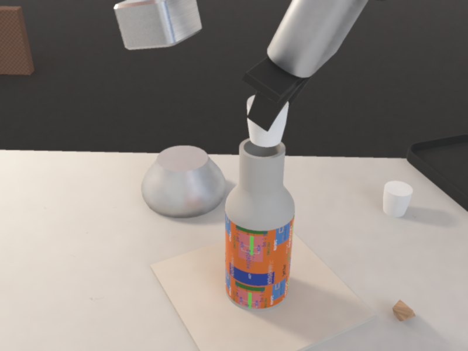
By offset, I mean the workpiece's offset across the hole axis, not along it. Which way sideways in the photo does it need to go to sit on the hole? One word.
left
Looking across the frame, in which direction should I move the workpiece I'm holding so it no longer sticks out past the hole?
To the left.
